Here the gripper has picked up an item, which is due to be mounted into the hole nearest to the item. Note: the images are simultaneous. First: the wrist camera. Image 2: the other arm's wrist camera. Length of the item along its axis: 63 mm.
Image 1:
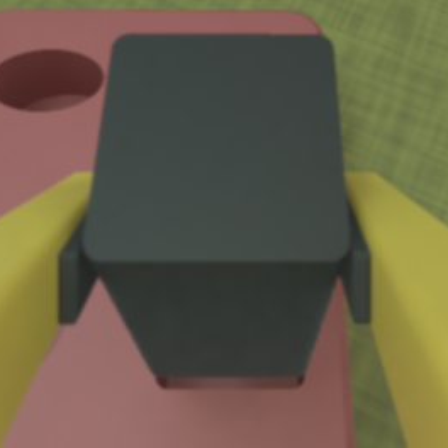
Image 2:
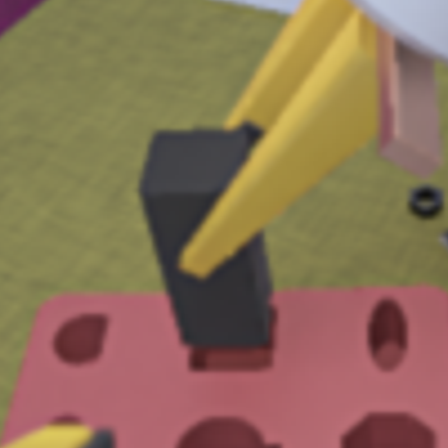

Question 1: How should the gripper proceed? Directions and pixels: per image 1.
It's lined up and straight, so guide it straight in.
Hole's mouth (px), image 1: (231, 307)
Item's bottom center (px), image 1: (230, 290)
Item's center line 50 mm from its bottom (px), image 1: (223, 181)
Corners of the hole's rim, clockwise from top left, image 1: (165, 234), (299, 234), (305, 389), (153, 389)
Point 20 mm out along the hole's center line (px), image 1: (229, 278)
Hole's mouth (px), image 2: (233, 337)
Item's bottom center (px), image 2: (227, 313)
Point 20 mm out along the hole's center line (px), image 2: (223, 296)
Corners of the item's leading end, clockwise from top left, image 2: (190, 283), (273, 280), (267, 345), (179, 347)
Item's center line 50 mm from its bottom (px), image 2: (200, 195)
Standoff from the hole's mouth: 11.9 mm
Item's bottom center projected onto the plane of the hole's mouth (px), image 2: (233, 337)
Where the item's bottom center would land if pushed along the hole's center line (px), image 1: (231, 307)
